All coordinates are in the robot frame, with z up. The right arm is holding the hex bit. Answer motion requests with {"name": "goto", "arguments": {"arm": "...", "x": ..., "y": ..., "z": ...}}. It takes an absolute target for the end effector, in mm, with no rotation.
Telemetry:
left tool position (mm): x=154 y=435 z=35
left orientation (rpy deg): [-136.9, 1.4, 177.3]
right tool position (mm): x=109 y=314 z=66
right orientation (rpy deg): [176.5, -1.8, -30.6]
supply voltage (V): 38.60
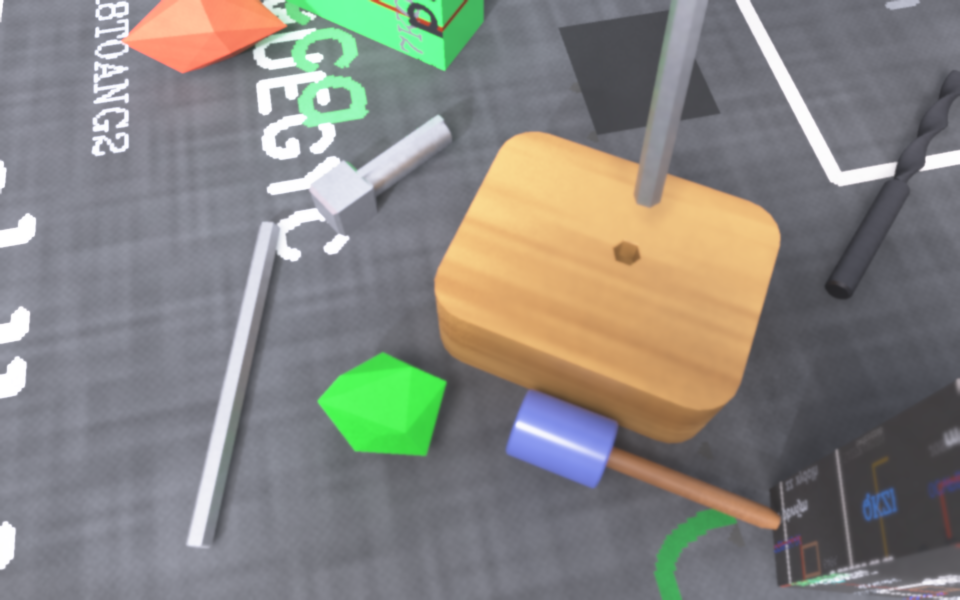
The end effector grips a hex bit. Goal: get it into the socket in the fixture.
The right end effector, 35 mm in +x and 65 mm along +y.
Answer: {"name": "goto", "arguments": {"arm": "right", "x": 144, "y": 379, "z": 66}}
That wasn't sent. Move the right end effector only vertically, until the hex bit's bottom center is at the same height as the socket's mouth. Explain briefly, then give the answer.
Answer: Now at x=109 y=314 z=66
Move by x=0 y=0 z=-18
x: 109 + 0 = 109
y: 314 + 0 = 314
z: 66 - 18 = 48
Answer: {"name": "goto", "arguments": {"arm": "right", "x": 109, "y": 314, "z": 48}}
